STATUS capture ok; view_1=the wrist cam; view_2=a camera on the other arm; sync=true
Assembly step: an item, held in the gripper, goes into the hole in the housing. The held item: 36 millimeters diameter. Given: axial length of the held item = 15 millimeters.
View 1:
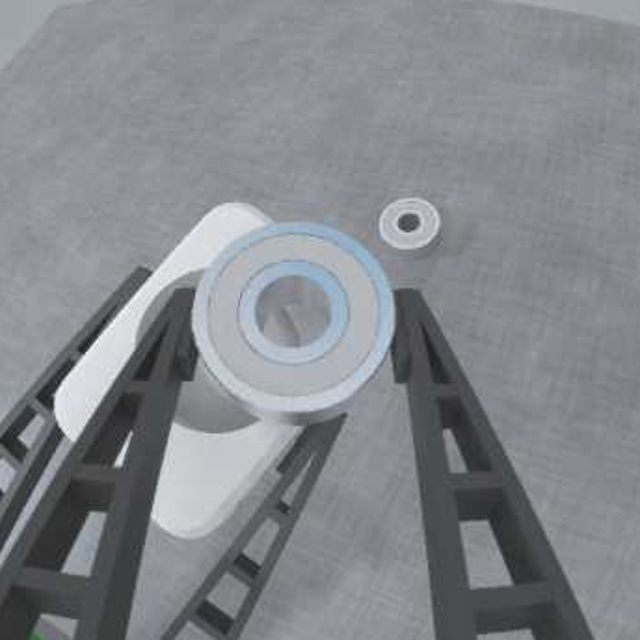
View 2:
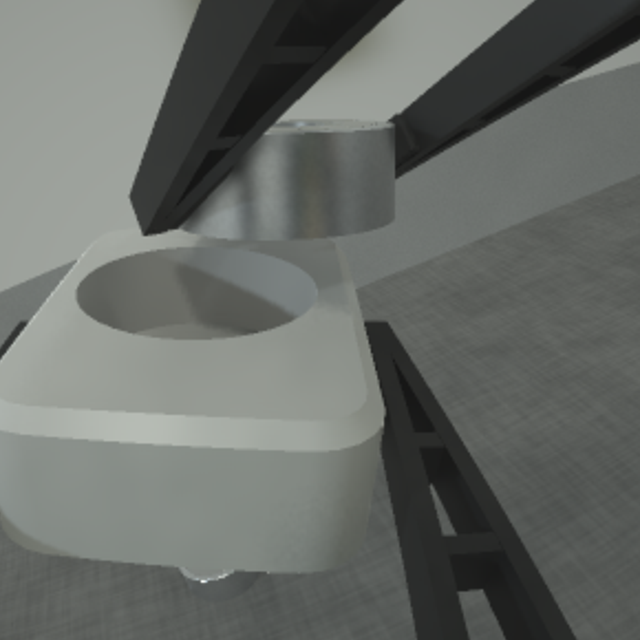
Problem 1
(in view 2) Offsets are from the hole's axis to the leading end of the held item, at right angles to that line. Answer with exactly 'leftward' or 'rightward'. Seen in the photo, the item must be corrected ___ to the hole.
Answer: leftward
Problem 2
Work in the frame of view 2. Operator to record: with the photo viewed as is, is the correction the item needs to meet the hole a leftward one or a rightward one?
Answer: Leftward
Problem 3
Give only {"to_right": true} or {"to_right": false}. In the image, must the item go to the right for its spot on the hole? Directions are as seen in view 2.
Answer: {"to_right": false}
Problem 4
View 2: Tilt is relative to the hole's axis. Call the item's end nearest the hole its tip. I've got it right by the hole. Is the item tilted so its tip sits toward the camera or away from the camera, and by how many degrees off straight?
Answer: Tip toward the camera, 5.5°
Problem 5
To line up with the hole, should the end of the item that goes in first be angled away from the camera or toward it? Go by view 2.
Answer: away
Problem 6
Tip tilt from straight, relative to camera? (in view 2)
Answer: 5.5° toward the camera.
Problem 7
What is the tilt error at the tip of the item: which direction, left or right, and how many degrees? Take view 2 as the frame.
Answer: Right, 3.7°
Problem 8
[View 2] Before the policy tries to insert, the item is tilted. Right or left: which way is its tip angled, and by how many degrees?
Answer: Right, 3.7 degrees
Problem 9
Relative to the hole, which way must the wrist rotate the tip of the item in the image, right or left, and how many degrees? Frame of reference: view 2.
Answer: Left, 3.7 degrees
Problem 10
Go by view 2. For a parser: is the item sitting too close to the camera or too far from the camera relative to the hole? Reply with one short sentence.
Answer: It is too far from the camera.
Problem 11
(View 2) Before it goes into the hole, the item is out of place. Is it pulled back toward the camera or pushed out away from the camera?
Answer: Pushed out
